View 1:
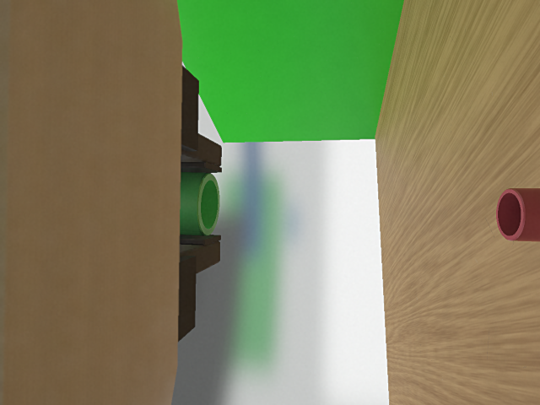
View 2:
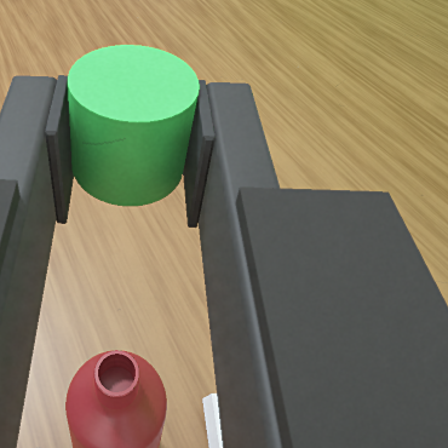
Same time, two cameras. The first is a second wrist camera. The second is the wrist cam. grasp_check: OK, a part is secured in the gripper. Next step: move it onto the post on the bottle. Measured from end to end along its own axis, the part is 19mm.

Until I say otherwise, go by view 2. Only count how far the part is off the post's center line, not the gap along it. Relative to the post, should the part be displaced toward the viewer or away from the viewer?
Toward the viewer

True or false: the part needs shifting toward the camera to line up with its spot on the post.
True

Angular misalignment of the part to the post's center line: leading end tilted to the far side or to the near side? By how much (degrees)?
far side, 1°
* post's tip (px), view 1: (508, 214)
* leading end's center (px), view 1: (210, 204)
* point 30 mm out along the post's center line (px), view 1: (389, 212)
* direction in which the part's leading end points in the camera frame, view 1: [0.99, 0.04, -0.17]
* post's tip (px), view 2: (116, 372)
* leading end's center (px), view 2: (127, 164)
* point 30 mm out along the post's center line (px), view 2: (117, 324)
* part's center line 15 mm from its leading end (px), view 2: (132, 98)
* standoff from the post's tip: 85 mm
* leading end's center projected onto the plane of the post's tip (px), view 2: (121, 361)
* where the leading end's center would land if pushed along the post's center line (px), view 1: (502, 208)
